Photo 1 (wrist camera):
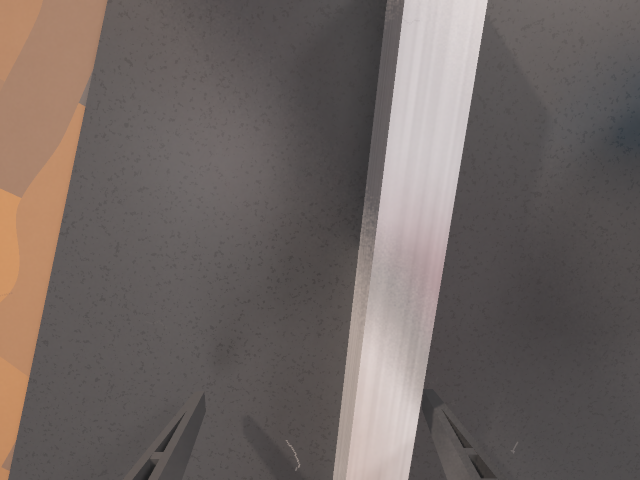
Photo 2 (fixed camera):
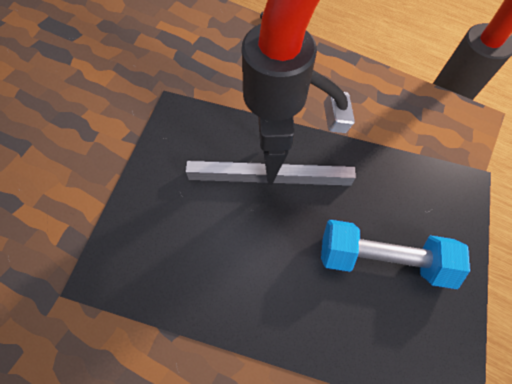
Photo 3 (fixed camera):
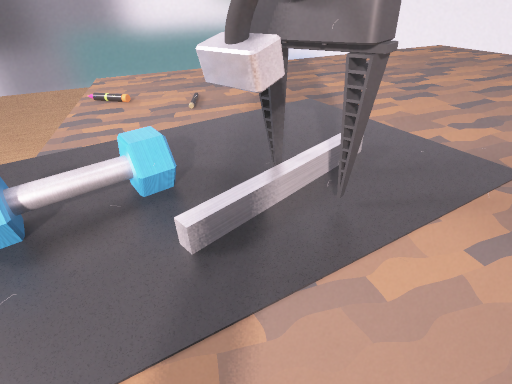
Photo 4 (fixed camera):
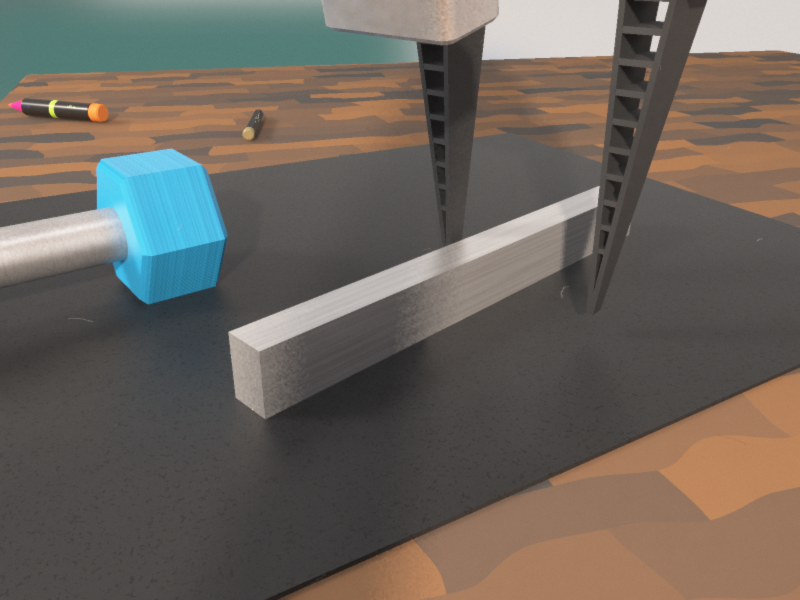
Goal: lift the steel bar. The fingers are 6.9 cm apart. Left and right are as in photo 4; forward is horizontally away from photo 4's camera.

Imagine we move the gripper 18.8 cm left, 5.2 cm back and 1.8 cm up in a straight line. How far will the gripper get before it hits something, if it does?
About 9.0 cm
